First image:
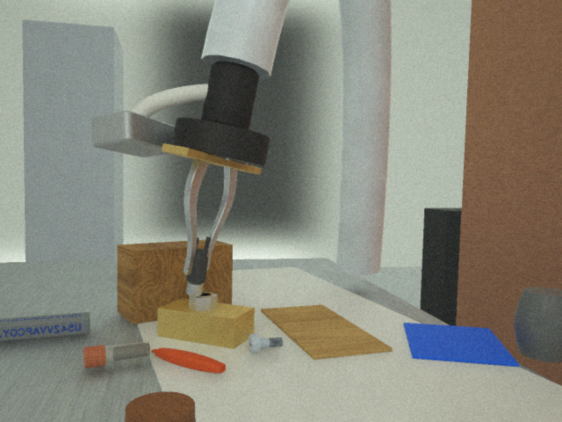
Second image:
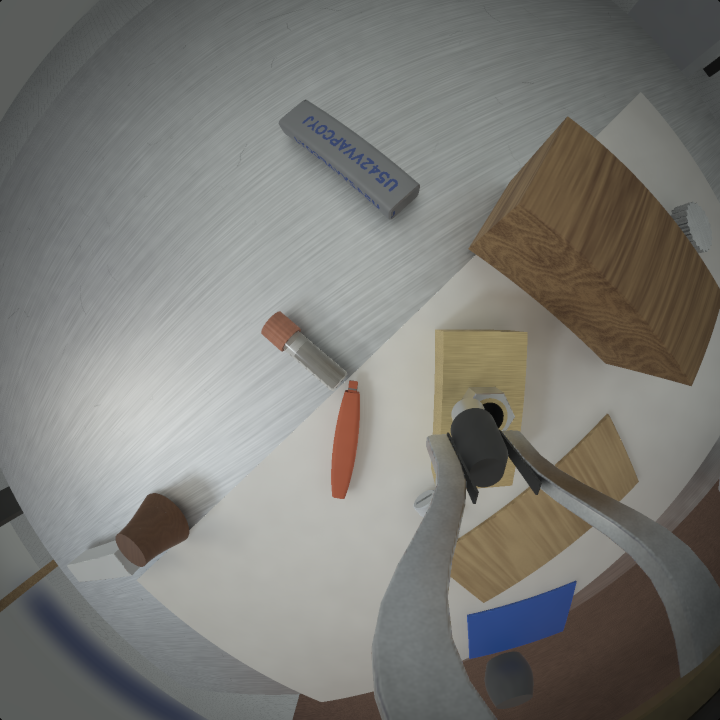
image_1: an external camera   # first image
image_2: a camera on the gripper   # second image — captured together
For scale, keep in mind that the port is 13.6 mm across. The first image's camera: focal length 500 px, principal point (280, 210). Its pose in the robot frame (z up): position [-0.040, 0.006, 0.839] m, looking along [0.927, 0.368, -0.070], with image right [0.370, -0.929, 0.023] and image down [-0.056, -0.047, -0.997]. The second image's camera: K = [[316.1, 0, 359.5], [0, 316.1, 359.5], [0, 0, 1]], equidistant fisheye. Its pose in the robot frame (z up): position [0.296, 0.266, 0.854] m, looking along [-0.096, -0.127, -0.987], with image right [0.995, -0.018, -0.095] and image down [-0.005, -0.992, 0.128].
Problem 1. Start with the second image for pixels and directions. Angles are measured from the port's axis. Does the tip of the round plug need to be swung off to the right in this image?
No.
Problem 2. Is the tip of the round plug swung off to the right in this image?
Yes.
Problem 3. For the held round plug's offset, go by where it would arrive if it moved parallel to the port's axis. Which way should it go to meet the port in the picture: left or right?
Right
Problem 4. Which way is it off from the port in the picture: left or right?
Left
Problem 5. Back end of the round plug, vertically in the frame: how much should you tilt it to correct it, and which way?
10°, up
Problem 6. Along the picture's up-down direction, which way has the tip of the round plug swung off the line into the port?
Upward
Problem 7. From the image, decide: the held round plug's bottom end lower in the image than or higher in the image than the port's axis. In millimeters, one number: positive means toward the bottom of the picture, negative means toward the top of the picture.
-3.6
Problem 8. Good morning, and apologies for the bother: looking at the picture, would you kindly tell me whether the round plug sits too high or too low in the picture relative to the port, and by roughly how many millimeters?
Too high, by 3.6 mm
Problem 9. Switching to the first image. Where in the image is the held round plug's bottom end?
(193, 295)
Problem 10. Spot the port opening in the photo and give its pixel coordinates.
(203, 294)
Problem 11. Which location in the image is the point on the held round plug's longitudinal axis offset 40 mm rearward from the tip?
(199, 250)
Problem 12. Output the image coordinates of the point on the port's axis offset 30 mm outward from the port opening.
(203, 260)
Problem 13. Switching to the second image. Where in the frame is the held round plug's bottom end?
(467, 411)
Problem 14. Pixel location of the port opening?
(488, 418)
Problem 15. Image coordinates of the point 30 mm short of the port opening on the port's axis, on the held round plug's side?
(514, 446)
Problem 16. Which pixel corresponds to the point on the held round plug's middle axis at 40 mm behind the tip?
(486, 472)
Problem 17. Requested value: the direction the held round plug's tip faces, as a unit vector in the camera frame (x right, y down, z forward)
[0.16, -0.30, 0.94]
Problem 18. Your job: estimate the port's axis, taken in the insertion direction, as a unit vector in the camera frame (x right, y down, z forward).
[0.09, -0.13, 0.99]
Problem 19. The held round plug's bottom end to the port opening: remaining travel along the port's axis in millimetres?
1.0 mm
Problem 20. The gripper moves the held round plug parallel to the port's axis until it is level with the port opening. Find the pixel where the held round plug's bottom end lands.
(466, 410)
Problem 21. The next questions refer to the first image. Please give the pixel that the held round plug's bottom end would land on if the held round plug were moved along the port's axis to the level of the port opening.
(193, 296)
